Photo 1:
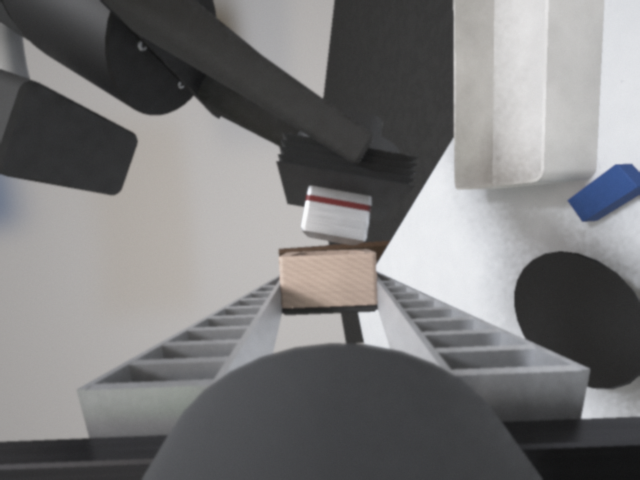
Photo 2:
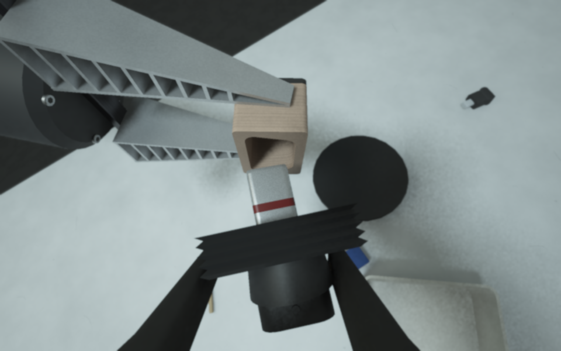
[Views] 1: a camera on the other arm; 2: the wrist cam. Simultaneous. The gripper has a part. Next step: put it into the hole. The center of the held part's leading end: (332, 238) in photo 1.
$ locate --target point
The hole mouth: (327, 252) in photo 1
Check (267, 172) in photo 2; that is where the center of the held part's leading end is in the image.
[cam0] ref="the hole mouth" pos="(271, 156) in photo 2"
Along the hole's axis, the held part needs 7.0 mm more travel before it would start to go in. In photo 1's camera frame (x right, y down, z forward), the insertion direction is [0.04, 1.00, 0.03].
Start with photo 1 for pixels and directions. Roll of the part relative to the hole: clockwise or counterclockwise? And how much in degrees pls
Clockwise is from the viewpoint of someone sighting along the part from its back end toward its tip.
2.3 degrees counterclockwise

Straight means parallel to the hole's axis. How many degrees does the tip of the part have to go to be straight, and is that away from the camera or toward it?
13.2°, away from the camera

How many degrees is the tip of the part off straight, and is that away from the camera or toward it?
13.2°, toward the camera

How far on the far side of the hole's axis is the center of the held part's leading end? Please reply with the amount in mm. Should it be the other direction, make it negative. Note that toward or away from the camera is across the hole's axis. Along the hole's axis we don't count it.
-1

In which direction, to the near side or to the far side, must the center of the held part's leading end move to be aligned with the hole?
Far side

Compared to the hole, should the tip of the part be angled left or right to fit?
Right.

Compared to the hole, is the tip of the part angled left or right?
Left.
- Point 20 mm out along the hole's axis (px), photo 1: (325, 212)
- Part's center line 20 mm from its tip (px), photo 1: (338, 200)
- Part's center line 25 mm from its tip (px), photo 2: (279, 227)
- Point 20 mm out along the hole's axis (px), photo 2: (270, 198)
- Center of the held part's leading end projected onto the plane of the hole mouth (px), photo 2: (268, 158)
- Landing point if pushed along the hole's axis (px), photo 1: (332, 252)

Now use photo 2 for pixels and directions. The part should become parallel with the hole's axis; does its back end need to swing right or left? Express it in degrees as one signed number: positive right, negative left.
-13.3

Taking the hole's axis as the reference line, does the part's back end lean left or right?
Right
